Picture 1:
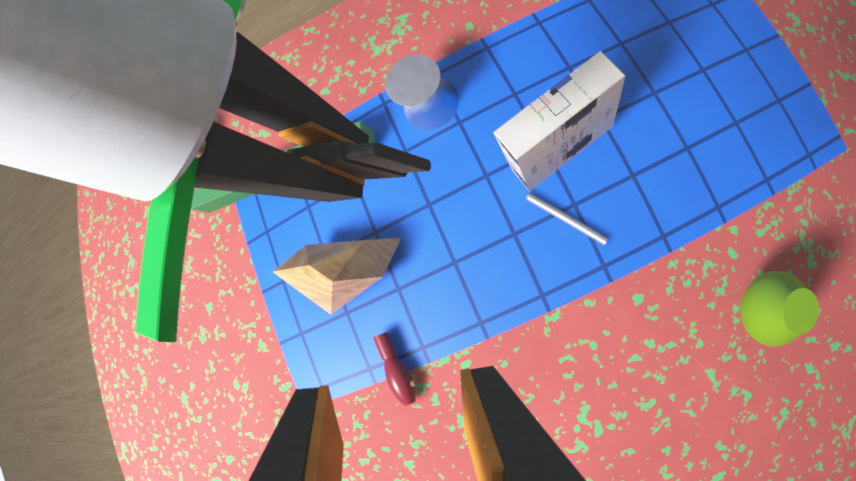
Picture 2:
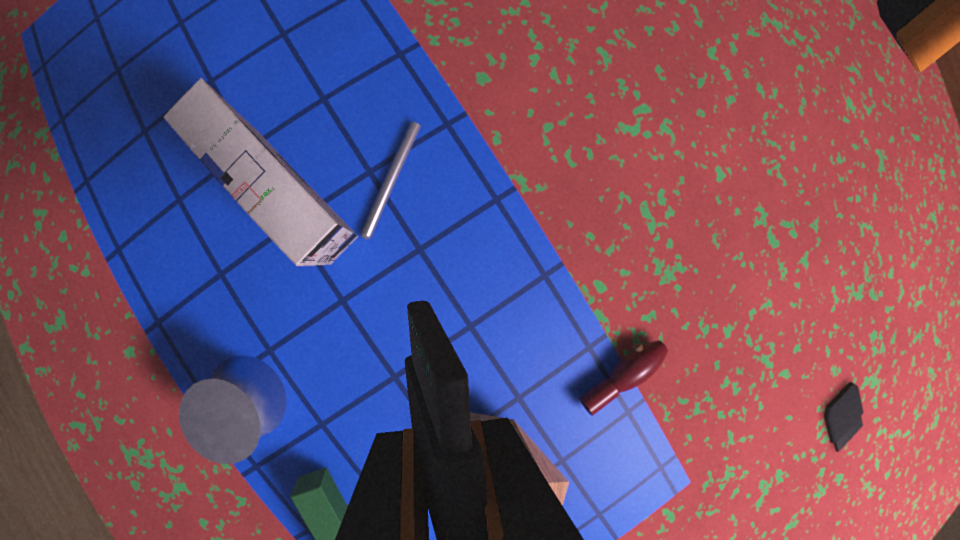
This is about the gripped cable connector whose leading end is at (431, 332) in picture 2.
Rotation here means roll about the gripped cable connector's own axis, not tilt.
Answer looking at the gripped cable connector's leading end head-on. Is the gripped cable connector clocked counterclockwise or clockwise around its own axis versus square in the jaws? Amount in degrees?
Counterclockwise, 9°
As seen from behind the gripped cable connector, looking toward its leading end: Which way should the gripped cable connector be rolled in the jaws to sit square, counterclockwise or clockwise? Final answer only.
Counterclockwise
